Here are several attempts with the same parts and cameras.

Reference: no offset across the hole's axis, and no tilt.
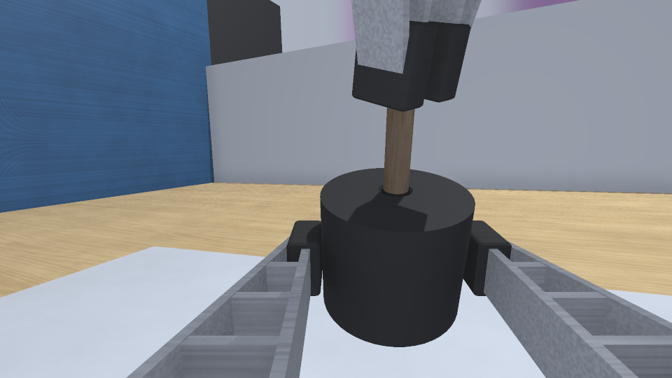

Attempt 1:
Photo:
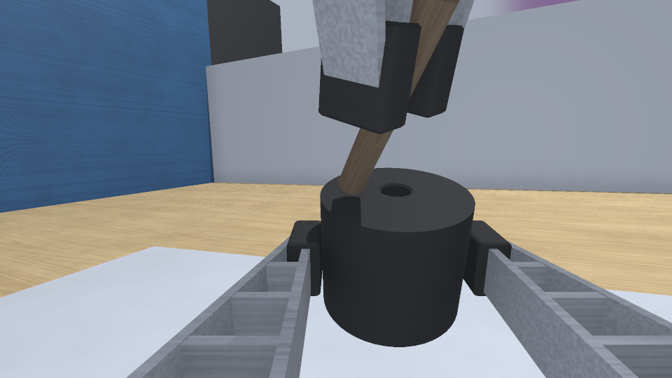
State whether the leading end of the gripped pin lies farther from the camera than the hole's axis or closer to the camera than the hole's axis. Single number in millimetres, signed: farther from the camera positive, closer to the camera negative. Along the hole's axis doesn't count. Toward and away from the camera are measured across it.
-5

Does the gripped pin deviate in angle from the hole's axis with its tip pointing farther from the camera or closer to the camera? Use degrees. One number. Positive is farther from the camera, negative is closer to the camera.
24
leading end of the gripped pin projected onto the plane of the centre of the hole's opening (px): (350, 196)

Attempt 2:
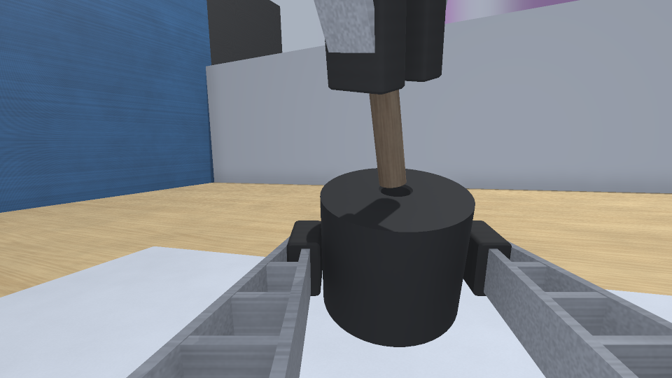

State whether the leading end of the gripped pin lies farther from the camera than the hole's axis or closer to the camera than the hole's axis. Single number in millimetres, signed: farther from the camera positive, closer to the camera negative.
-5

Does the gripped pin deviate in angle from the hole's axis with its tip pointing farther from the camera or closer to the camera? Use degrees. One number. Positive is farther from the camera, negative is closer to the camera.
-1
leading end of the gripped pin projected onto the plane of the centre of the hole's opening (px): (391, 198)

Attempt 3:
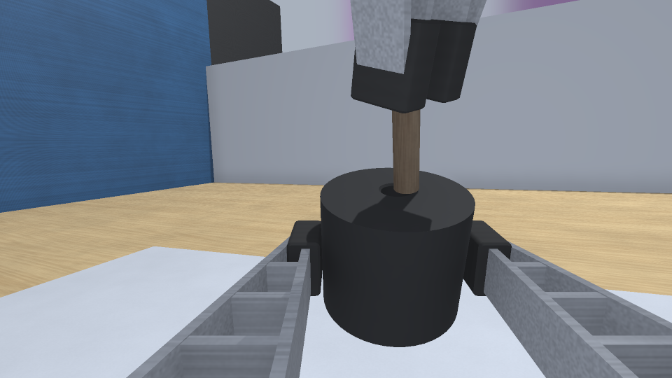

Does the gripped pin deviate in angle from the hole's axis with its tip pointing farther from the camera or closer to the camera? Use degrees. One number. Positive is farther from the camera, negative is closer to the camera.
5
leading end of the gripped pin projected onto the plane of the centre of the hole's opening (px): (406, 189)

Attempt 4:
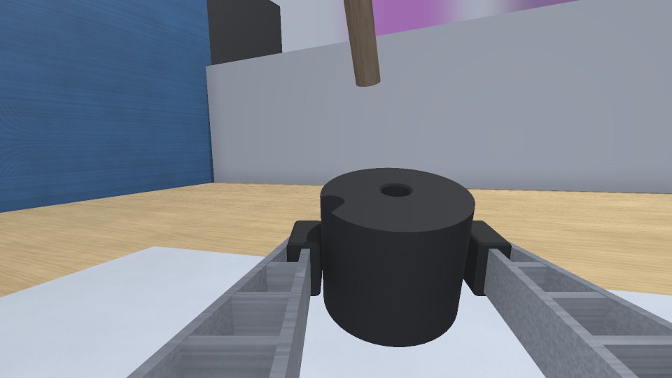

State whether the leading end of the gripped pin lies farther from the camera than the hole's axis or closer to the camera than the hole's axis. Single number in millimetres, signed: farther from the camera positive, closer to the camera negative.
10

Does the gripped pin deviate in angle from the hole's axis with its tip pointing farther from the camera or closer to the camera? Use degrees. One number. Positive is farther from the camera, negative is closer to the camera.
12
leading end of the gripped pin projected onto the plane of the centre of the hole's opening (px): (366, 173)
